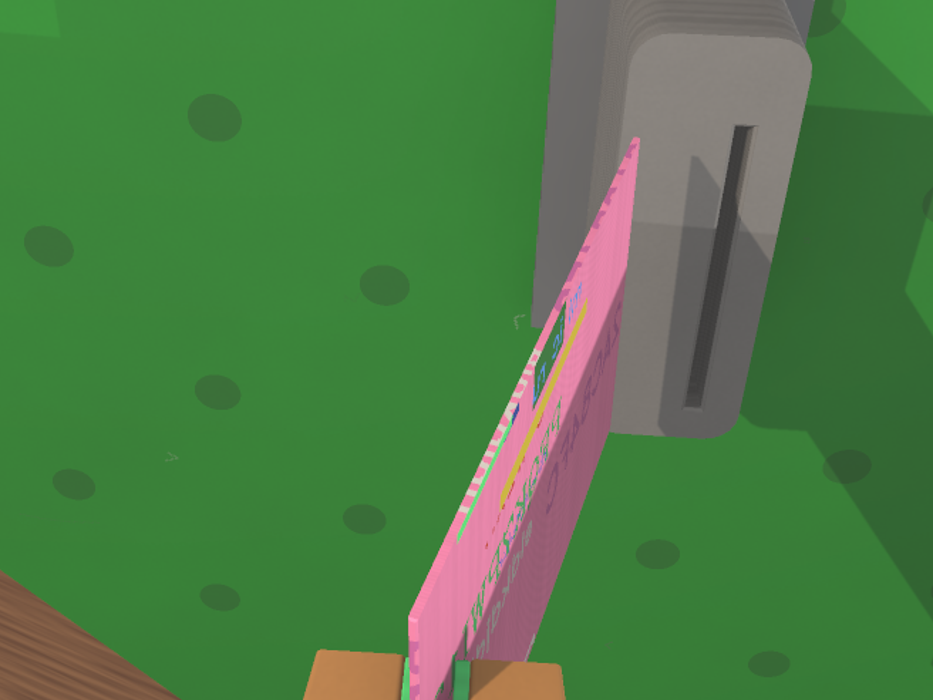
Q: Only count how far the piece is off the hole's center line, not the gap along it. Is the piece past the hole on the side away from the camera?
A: No

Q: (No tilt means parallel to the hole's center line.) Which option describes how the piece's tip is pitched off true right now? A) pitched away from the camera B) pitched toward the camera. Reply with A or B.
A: A

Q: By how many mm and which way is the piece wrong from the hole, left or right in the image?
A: 14.7 mm left

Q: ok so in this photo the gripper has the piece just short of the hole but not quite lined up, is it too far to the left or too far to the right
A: too far to the left

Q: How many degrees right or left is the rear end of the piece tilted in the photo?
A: 16° left.
